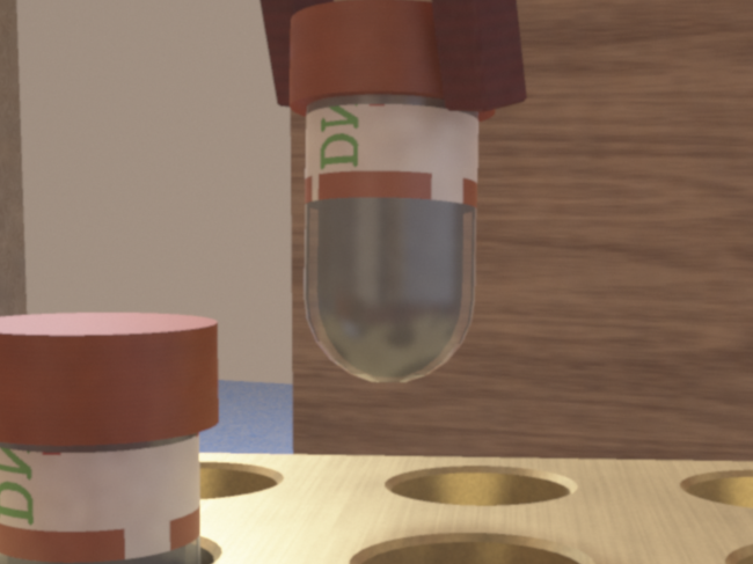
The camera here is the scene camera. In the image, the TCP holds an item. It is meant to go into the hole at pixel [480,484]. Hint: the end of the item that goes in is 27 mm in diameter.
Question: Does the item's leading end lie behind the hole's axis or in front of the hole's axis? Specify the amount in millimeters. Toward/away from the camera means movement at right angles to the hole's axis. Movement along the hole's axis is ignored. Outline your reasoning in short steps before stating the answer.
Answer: Tip at (388, 381), hole at (480, 484)
Gap along the axis ≈ 19.2 mm
Pushed straight in, it lands at (388, 500)
Its miss has a component of 16.5 px toward the viewer
Scale that way ≈ 1.29 px/mm
Offset = 16.5 / 1.29 = 12.8 mm
Final answer: 12.8 mm in front
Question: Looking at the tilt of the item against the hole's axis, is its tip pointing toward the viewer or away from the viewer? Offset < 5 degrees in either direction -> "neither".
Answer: Toward
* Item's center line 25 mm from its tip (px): (391, 224)
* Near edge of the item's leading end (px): (387, 382)
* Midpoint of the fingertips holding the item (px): (393, 103)
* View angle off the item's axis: 89 degrees
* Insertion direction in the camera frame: [-0.01, 0.99, 0.13]
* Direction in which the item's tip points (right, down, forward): [-0.02, 1.00, 0.02]
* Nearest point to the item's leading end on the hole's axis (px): (482, 372)
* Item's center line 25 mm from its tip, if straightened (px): (388, 223)
